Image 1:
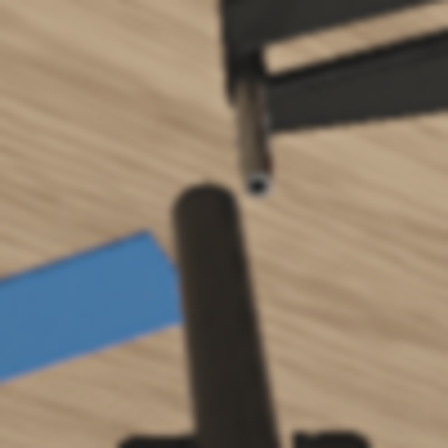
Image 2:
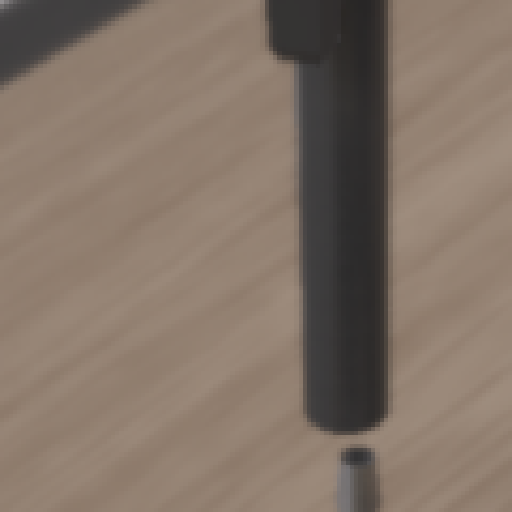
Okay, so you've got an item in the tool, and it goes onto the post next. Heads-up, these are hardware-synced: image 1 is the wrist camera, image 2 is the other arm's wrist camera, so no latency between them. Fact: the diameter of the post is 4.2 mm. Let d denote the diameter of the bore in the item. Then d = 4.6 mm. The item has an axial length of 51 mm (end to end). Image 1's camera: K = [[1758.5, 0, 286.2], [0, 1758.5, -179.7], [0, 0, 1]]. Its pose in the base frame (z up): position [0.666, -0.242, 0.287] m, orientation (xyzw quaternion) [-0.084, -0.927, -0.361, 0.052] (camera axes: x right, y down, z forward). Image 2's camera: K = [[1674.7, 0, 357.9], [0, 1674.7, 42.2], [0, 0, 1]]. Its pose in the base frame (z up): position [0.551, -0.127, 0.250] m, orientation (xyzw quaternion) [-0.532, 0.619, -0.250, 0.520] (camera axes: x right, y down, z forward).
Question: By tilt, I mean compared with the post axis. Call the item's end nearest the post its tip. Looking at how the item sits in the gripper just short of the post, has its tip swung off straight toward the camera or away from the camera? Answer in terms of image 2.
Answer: Its tip has swung 3° away from the camera.

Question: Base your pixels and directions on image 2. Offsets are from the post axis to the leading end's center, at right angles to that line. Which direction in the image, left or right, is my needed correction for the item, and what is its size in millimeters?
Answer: Right, 1 mm

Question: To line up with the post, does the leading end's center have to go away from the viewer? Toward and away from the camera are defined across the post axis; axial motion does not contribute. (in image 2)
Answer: no

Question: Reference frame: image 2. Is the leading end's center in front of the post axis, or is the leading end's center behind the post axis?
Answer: behind

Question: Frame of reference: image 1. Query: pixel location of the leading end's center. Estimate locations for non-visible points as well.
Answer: (205, 211)

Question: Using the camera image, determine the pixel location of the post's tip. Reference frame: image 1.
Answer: (258, 186)

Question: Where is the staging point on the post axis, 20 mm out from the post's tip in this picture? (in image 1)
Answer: (270, 293)

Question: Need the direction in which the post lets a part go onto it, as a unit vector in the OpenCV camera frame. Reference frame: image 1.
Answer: [-0.07, -0.34, 0.94]

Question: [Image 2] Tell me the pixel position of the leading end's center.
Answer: (346, 410)

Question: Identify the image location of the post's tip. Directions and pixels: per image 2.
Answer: (358, 456)

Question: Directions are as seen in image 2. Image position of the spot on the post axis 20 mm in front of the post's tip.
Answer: (358, 255)

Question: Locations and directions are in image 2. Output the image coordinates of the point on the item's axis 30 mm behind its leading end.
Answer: (342, 117)

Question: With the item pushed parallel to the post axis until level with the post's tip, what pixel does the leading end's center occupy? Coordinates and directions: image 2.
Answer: (346, 413)

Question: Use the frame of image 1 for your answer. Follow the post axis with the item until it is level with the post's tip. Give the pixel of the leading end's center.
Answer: (205, 210)
